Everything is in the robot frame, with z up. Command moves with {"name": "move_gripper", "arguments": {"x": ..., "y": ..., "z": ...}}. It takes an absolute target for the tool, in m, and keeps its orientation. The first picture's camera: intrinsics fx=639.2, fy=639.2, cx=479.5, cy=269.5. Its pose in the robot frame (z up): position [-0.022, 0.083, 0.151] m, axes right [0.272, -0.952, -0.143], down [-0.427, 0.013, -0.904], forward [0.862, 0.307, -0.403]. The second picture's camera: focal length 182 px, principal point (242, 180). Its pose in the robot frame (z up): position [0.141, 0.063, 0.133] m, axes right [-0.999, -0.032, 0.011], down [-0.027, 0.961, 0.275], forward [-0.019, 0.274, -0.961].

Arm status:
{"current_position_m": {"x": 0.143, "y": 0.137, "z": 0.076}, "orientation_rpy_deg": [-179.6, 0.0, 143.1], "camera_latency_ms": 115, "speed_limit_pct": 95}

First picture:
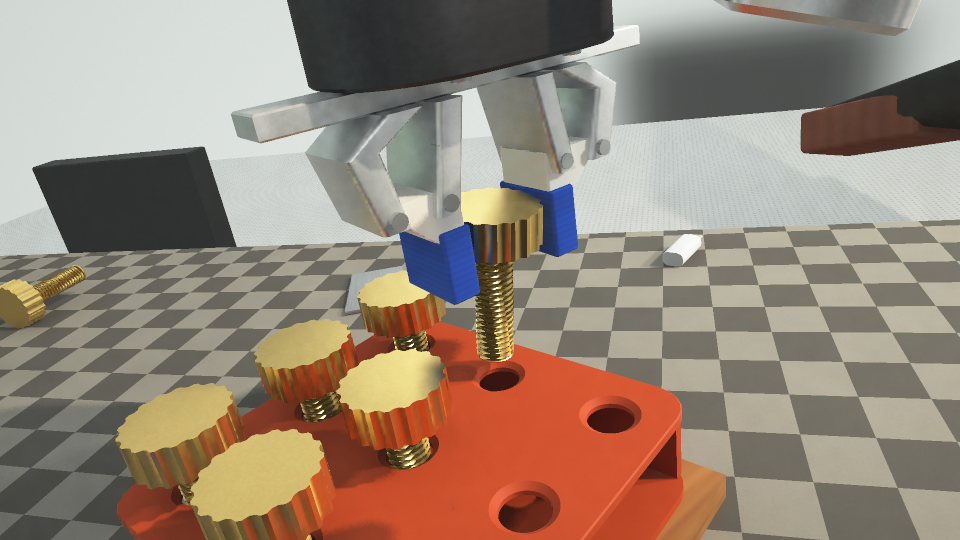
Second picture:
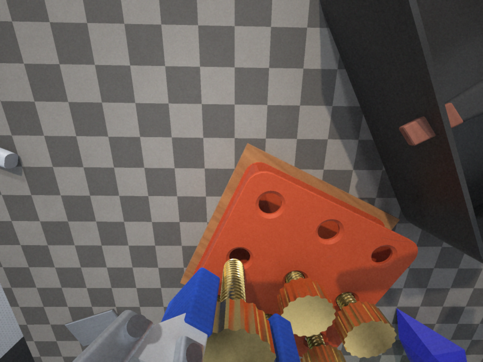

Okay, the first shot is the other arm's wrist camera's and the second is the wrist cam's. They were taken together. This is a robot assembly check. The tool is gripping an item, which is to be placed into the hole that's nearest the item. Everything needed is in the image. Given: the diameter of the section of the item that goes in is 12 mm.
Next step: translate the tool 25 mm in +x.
{"name": "move_gripper", "arguments": {"x": 0.168, "y": 0.137, "z": 0.076}}
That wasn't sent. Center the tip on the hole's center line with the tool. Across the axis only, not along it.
{"name": "move_gripper", "arguments": {"x": 0.139, "y": 0.136, "z": 0.076}}
